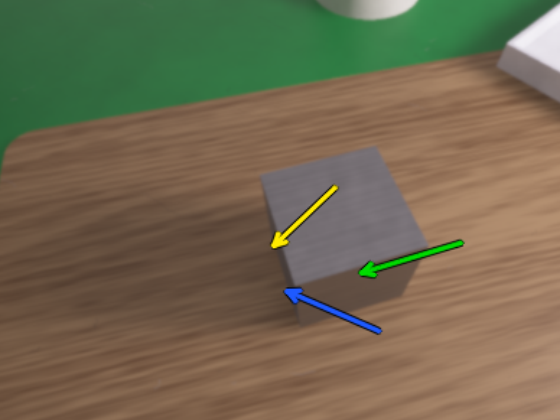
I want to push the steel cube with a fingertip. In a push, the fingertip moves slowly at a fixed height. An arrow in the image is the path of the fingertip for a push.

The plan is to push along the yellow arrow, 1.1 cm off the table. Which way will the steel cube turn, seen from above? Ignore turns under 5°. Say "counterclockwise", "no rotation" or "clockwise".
counterclockwise
